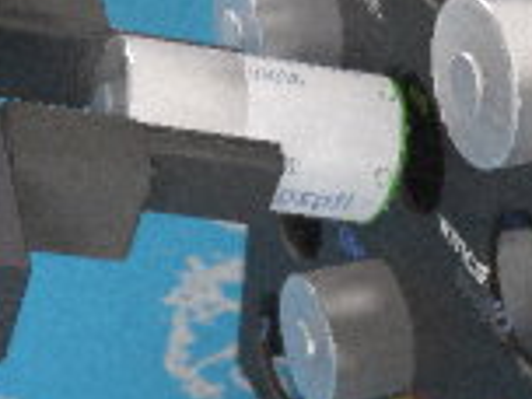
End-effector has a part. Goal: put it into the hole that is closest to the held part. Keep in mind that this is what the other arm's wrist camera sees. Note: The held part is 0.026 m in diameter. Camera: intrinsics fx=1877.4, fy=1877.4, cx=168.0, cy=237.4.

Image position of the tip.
[375, 149]
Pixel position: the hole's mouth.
[407, 142]
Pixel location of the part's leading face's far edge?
[346, 154]
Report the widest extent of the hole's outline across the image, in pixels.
150
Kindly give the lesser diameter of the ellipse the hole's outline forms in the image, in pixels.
63
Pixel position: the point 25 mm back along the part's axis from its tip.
[243, 130]
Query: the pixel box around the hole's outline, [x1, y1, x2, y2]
[374, 68, 441, 216]
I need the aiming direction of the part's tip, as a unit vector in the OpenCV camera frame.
[0.94, 0.12, 0.31]
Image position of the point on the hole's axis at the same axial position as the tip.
[375, 148]
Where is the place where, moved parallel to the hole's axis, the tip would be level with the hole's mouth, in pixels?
[407, 143]
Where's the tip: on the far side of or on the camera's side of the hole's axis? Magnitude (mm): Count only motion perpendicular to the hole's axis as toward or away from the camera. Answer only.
0.1 mm to the far side
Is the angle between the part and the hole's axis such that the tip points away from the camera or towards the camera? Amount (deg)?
1° away
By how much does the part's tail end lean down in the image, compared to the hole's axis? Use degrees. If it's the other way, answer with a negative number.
-17
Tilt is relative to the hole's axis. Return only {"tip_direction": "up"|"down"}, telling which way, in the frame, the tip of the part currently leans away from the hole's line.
{"tip_direction": "down"}
